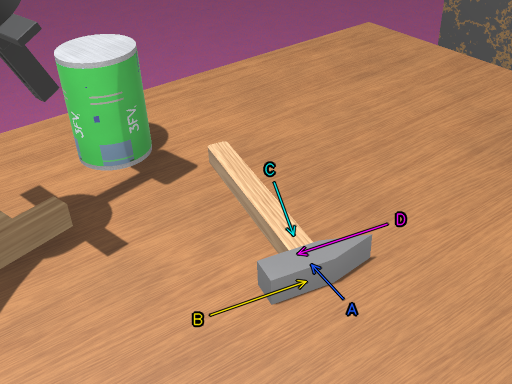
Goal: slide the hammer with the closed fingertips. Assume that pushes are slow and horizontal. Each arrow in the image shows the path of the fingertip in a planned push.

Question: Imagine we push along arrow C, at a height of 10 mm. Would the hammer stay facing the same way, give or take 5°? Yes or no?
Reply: No
